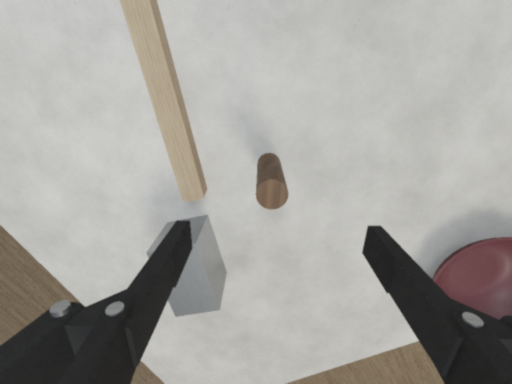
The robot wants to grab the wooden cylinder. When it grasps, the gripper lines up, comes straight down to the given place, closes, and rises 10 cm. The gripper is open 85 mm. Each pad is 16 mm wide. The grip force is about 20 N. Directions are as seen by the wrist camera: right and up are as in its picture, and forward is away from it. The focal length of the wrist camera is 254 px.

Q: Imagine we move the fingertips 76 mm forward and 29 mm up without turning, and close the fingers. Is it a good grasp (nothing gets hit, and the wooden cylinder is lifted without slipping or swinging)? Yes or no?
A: Yes
